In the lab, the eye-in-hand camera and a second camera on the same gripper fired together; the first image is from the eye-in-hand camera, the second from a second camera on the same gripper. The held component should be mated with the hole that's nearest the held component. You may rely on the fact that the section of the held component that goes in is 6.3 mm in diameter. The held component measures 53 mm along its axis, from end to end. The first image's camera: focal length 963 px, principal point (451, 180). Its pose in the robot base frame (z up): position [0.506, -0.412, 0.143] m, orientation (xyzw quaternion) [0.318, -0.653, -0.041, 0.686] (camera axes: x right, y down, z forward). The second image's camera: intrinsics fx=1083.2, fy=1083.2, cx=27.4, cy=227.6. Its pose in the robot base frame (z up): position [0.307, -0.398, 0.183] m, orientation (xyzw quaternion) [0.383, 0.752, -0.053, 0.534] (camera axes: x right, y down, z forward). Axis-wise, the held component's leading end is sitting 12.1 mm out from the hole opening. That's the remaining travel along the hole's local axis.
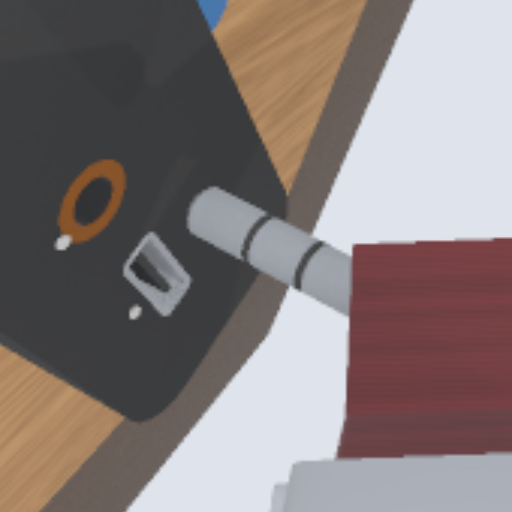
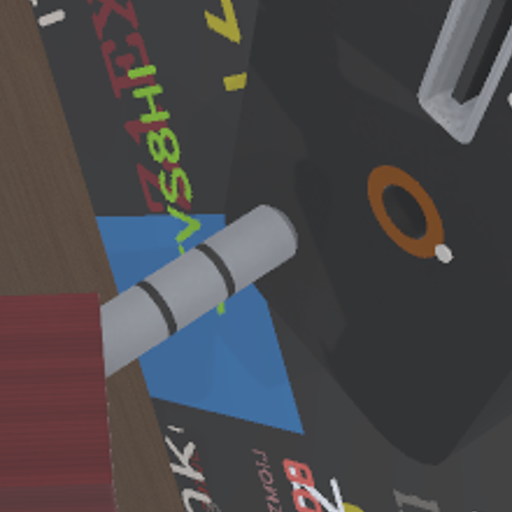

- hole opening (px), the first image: (93, 201)
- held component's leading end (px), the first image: (199, 207)
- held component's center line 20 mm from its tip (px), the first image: (334, 278)
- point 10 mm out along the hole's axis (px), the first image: (158, 234)
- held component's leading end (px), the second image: (283, 226)
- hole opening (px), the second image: (404, 211)
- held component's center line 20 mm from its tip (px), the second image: (130, 324)
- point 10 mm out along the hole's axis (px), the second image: (331, 255)
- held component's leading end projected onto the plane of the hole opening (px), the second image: (371, 174)
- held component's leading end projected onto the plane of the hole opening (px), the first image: (121, 168)
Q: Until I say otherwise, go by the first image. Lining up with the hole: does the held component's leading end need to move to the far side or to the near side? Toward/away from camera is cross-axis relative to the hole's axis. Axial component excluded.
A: near side
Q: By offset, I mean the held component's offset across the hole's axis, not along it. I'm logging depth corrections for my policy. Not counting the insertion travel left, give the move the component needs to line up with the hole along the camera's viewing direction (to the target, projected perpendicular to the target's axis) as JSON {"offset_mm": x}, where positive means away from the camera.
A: {"offset_mm": -2}
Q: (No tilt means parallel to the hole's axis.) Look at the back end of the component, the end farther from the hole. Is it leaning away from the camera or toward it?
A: Toward it
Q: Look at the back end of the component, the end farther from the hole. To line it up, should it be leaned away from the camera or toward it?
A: Away
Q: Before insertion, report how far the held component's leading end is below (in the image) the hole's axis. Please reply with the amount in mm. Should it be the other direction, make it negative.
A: -5
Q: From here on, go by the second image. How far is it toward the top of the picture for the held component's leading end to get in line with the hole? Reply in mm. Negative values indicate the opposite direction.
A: -5
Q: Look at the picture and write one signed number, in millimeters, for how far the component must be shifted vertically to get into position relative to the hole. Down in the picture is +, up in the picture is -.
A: +5 mm
